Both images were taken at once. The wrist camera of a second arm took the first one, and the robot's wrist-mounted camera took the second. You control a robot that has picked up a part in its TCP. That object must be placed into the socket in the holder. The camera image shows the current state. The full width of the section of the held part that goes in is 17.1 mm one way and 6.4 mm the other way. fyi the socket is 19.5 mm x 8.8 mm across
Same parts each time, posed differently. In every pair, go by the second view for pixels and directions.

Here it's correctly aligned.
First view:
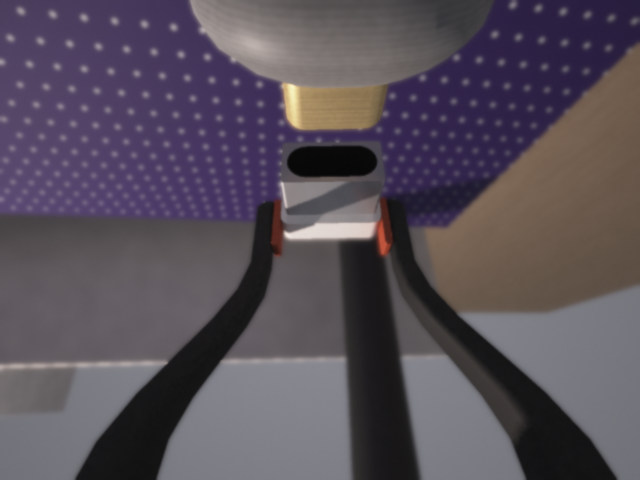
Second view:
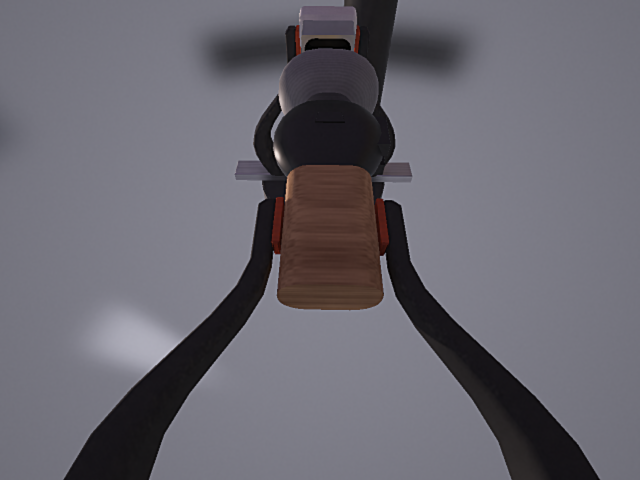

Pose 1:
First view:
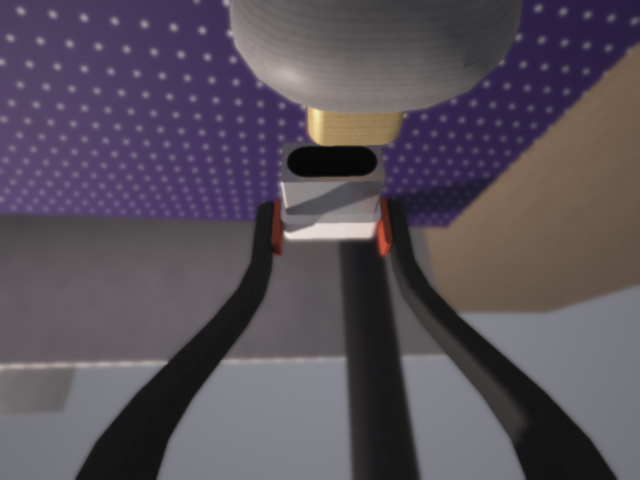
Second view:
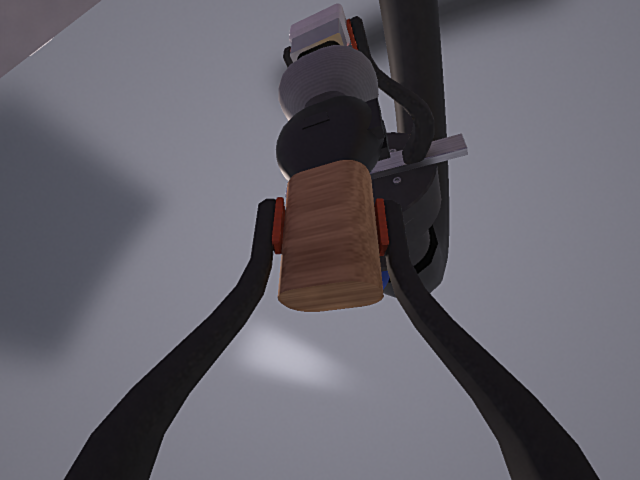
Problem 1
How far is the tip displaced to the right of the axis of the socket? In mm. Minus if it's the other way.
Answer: +3.7
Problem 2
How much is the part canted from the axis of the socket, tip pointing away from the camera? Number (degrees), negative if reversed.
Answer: 0
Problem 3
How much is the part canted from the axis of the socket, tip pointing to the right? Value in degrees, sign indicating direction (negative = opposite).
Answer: 0
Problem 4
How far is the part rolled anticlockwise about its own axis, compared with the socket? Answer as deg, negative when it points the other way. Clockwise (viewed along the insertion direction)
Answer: 0
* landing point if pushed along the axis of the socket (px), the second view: (327, 54)
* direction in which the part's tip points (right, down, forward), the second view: [0.02, -0.85, 0.53]

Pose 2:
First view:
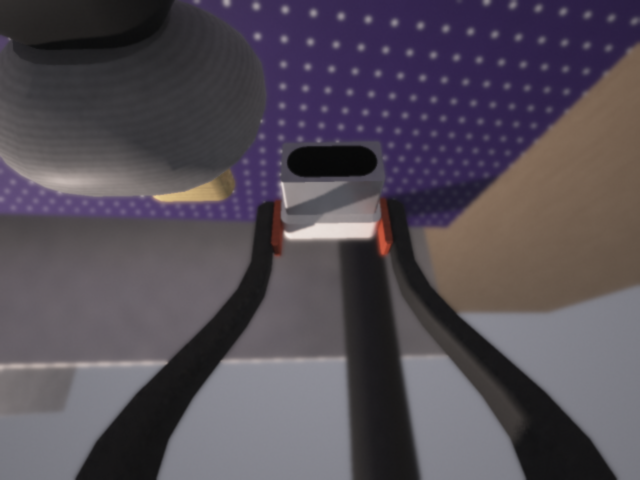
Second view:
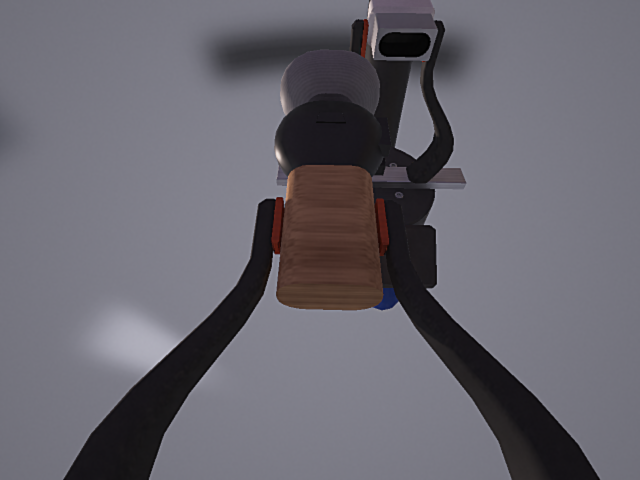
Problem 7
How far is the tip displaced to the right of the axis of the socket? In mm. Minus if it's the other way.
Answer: -29.1
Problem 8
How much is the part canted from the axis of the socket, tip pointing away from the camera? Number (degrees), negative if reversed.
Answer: 0
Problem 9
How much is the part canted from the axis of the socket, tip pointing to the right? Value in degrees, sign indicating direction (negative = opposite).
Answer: 0
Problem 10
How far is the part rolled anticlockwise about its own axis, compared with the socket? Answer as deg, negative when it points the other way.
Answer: 0
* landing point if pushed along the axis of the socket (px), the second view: (329, 64)
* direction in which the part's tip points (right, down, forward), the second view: [0.03, -0.84, 0.54]
